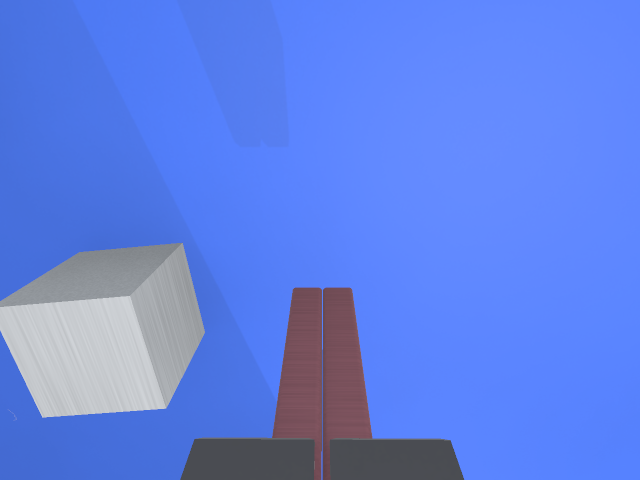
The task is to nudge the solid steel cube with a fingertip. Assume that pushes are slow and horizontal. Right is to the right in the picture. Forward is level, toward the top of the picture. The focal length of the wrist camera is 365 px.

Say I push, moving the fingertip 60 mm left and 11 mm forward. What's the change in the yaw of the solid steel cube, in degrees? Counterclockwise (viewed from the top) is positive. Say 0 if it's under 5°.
24

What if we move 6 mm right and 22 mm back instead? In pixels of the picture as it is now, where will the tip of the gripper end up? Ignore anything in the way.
[342, 387]

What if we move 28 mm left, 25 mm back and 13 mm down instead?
[238, 364]

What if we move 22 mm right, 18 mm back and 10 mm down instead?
[393, 353]
